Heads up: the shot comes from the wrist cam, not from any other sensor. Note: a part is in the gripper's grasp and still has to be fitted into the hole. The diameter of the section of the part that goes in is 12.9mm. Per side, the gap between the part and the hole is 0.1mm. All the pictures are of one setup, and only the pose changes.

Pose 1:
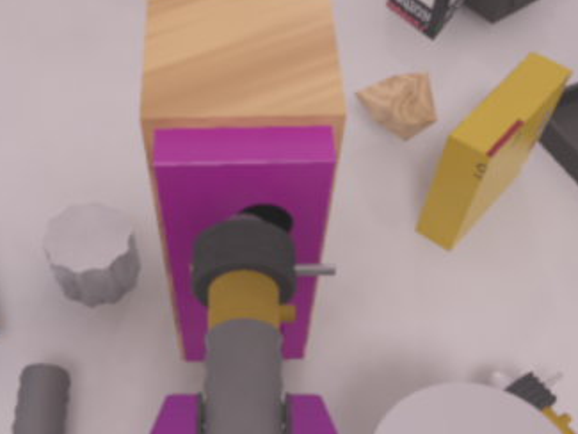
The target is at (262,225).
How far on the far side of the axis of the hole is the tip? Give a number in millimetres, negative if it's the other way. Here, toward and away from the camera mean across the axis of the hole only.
0.8
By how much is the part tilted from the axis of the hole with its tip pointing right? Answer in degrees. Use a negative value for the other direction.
1.5
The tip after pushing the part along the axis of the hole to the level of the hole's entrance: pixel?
(243,228)

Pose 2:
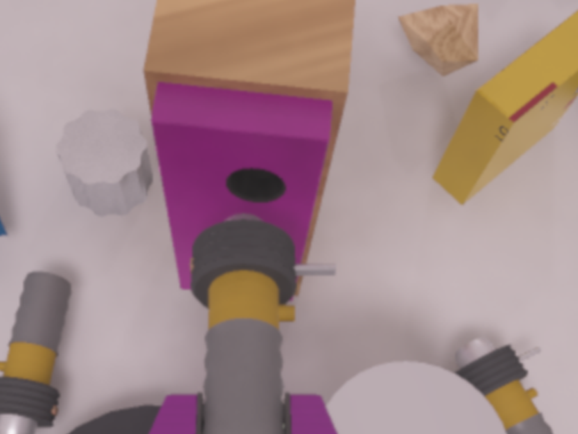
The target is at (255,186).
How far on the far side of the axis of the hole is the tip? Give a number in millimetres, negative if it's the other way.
0.2
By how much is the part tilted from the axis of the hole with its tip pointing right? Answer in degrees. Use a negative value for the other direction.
-5.6
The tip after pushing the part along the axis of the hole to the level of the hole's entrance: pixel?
(249,185)

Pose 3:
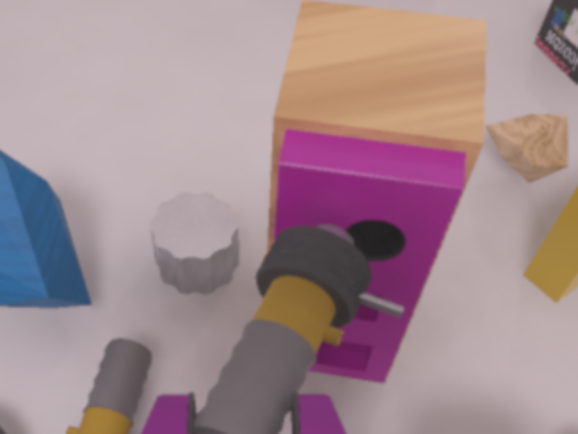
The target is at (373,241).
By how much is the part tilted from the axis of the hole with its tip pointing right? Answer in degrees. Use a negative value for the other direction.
14.4
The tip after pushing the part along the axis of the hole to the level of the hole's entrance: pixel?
(333,235)

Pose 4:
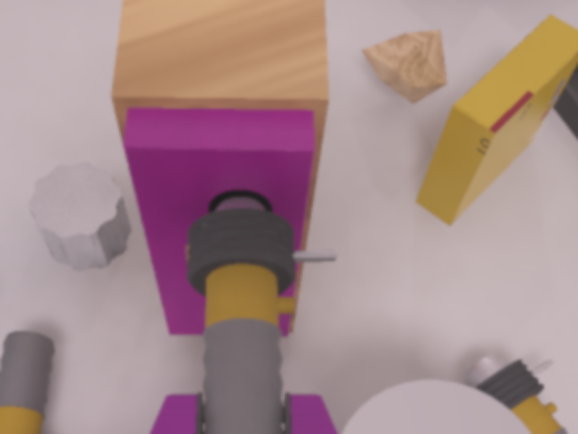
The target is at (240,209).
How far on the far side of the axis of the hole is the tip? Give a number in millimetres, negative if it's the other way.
0.0
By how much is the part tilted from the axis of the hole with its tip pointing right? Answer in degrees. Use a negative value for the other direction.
-1.8
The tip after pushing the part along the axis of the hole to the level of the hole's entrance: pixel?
(240,209)
